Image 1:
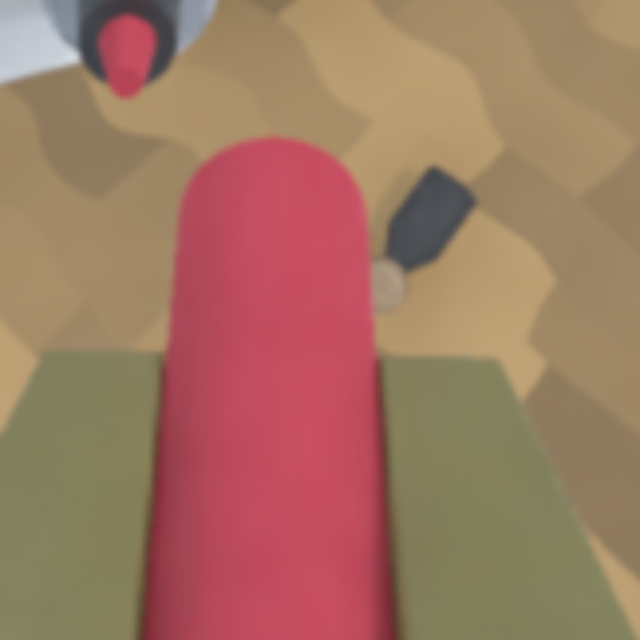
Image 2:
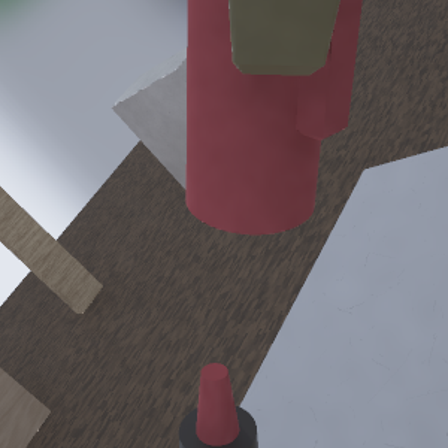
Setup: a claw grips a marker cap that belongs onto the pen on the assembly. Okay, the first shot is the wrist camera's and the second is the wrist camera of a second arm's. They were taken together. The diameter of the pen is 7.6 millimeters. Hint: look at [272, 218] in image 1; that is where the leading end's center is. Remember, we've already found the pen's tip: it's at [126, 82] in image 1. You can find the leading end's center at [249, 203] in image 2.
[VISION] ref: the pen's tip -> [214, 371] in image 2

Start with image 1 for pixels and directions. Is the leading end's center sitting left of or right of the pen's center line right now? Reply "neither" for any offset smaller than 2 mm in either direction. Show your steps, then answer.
Leading end at [272, 218], pen at [126, 82]
Gap along the axis ≈ 11.2 mm
Pushed straight on, it lands at [263, 132]
Its miss has a component of 135.3 px right
Scale that way ≈ 15.31 px/mm
Offset = 135.3 / 15.31 = 8.8 mm
Answer: right

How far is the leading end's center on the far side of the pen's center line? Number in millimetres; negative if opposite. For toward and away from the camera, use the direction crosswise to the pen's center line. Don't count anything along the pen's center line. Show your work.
Image 1: leading end at [272, 218], pen at [126, 82]
Image 2: leading end at [249, 203], pen at [214, 371]
Let g be the gap along the axis, d the offset away from image 1's camera, and s the offset to the right in image 1
s ≈ 8.8 mm
In image 1 it looks 7.8 mm out along the axis: 0.43 g + 0.9 d - 0.07 s = 7.8
In image 2 it looks 14.2 mm out along the axis: 0.79 g + 0.62 s = 14.2
Solving: g = 11.1 mm, d = 4.1 mm
Answer: 4.1

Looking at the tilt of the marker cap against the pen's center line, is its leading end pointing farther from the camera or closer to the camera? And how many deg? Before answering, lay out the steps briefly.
If it were straight, the marker cap would be seen about 29° from end-on
It's seen about 33° from end-on
Its rear end leans 33 - 29 = 4° farther from the camera, so its leading end points closer to the camera
Answer: closer, 4°

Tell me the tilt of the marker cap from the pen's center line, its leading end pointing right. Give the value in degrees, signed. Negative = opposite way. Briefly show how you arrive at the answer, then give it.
Leading end at [272, 218]
30 mm back along its center line: [268, 581]
If it were straight, that would be at [307, 542]
The difference has a component of 40.3 px left
At about 21.38 px/mm, that's 40.3 / 21.38 = 1.9 mm
Its rear end leans asin(1.9 / 30) = 4° that way, so its leading end points right
Answer: 4
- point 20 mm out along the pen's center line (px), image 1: [121, 240]
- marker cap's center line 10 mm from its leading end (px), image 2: [255, 97]
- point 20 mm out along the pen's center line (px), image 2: [201, 146]
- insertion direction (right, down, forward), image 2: [0.05, 0.92, 0.38]
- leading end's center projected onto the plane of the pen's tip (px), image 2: [252, 309]
